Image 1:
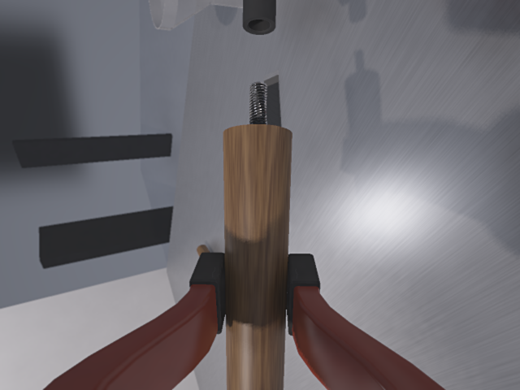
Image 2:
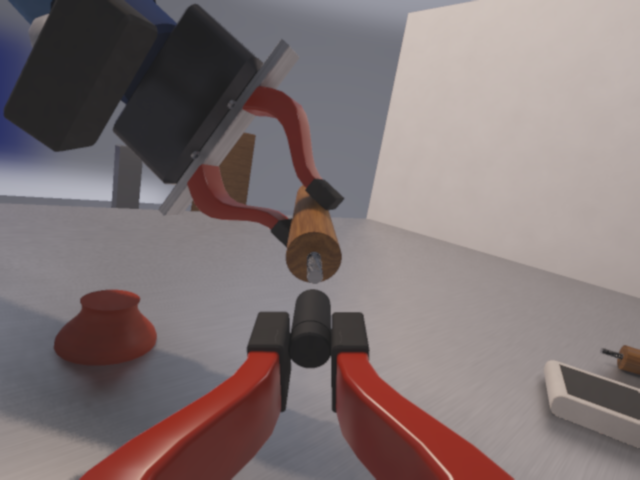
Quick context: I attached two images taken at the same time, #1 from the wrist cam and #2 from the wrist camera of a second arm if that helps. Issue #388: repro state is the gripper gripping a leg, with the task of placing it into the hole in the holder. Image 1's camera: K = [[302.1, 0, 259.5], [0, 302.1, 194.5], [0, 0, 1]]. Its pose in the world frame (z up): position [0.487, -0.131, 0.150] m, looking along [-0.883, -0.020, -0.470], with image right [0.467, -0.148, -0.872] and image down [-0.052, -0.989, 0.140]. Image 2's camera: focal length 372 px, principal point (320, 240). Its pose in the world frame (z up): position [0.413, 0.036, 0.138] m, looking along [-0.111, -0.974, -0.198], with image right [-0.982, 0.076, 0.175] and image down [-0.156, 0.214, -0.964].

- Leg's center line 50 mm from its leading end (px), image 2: (312, 229)
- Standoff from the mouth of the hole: 20.0 mm
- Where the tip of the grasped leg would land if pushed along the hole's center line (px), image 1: (259, 26)
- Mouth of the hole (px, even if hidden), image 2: (313, 304)
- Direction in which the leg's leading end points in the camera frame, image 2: [0.04, 0.38, -0.92]
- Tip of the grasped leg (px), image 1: (258, 85)
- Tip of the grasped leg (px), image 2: (314, 277)

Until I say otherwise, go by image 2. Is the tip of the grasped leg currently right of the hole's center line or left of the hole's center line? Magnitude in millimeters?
0.0 mm

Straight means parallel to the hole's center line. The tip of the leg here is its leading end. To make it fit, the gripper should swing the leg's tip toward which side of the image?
Left
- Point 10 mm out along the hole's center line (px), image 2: (314, 290)

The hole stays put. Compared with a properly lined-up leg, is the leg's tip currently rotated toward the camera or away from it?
The tip is rotated 2° away from the camera.

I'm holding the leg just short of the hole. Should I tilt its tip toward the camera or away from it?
Toward the camera.
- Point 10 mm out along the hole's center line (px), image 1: (258, 55)
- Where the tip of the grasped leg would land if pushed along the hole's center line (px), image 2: (313, 304)
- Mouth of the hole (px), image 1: (259, 26)

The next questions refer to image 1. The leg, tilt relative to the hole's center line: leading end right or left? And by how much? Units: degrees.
0°
